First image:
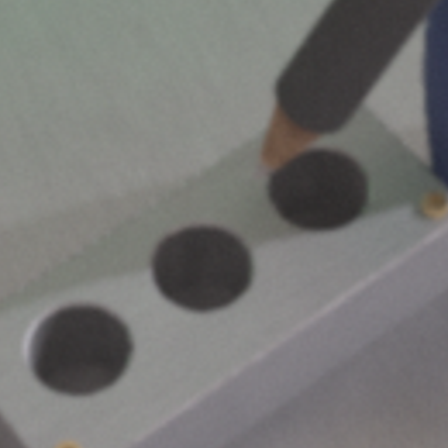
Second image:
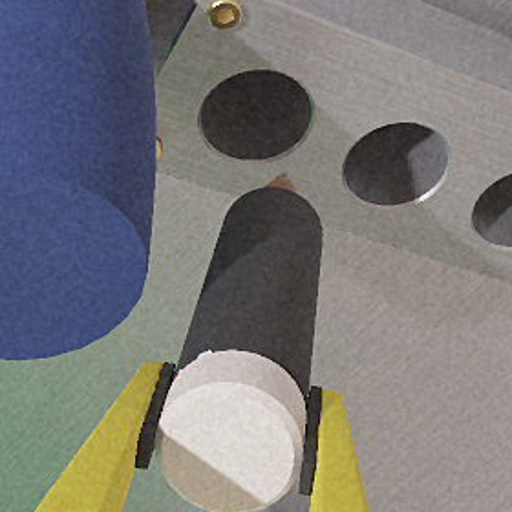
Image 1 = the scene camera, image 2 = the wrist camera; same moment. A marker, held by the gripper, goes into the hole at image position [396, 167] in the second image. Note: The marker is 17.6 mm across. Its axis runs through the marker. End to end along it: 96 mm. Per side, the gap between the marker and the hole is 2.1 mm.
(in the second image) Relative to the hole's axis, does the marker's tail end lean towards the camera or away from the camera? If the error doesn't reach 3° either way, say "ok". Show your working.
Leading end at (284, 177)
50 mm back along its center line: (261, 286)
If it were straight, that would be at (327, 374)
The difference has a component of 83.0 px towards the camera
At about 4.33 px/mm, that's 83.0 / 4.33 = 19.2 mm
Its tail end leans asin(19.2 / 50) = 23° that way, so its leading end points away from the camera
Answer: towards
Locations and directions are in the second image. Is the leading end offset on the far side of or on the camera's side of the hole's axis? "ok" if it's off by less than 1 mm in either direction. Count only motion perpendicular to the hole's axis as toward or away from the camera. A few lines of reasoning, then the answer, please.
The second image: leading end at (284, 177), hole at (396, 167)
The first image: leading end at (257, 177), hole at (201, 266)
Let g be the gap along the axis, d the offset away from the second image's camera, and s the offset to the right in the second image
s ≈ -22.3 mm
In the second image it looks -5.3 mm out along the axis: 0.66 g + 0.75 d + 0.05 s = -5.3
In the first image it looks 12.7 mm across the axis (right is positive): -0.98 d - 0.21 s = 12.7
Solving: g = 3.0 mm, d = -8.2 mm
Answer: camera's side
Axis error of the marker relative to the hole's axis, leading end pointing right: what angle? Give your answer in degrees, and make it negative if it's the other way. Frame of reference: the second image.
6
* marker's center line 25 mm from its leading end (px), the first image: (304, 112)
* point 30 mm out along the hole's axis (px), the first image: (199, 187)
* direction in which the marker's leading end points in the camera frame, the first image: [-0.37, 0.64, 0.67]
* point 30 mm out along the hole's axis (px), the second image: (433, 271)
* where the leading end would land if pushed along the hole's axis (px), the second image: (281, 167)
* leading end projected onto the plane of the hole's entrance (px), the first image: (257, 185)
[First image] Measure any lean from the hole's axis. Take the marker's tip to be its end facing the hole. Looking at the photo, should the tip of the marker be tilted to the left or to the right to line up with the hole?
To the right.
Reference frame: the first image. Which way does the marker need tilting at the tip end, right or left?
Right
